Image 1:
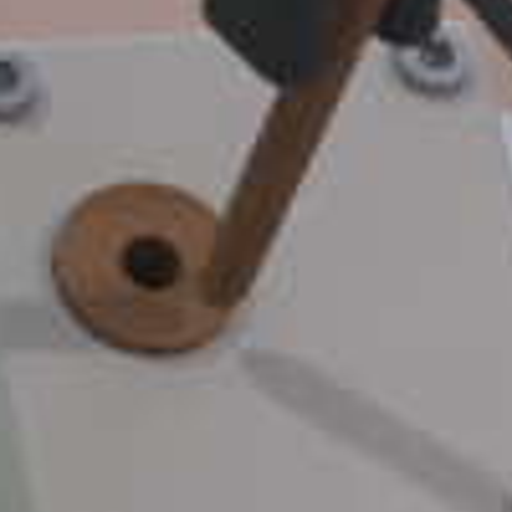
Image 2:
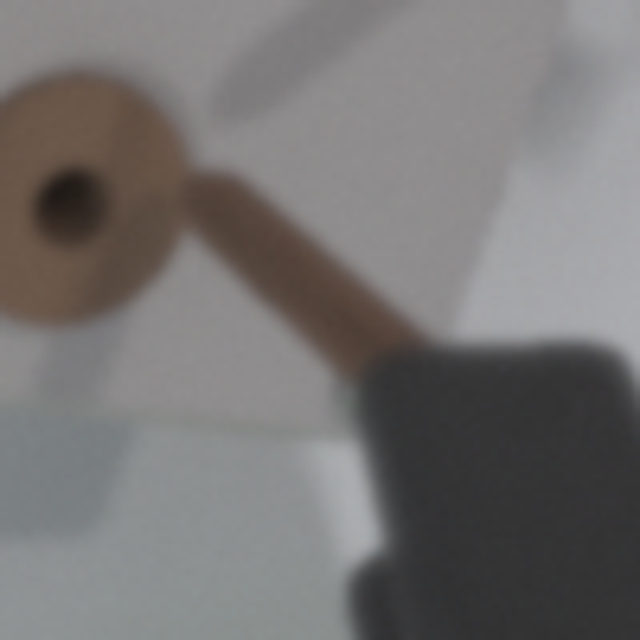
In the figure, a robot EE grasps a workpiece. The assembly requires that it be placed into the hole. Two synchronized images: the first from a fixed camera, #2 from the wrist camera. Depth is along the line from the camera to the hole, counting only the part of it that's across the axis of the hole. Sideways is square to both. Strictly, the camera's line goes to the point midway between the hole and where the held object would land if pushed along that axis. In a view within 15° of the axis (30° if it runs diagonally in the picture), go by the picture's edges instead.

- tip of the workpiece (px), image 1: [217, 294]
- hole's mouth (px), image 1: [151, 262]
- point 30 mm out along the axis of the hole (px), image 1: [241, 52]
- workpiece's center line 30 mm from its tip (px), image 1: [314, 83]
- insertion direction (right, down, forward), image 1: [-0.31, 0.54, 0.78]
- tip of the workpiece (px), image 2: [200, 191]
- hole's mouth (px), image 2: [72, 207]
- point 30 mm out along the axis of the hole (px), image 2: [298, 444]
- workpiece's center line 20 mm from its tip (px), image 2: [361, 337]
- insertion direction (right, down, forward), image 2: [-0.34, -0.45, 0.83]
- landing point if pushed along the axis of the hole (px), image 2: [173, 166]
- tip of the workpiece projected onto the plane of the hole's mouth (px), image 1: [206, 320]
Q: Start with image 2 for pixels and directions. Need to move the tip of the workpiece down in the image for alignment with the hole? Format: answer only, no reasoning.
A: yes
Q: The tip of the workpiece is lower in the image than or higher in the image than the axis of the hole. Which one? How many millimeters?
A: higher, 6 mm
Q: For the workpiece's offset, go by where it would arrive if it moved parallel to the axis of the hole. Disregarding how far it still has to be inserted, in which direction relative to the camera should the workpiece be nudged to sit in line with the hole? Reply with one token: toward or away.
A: toward
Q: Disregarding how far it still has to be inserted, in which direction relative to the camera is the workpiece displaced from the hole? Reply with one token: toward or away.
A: away
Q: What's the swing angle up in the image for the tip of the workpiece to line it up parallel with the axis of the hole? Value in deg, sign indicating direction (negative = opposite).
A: 0.0
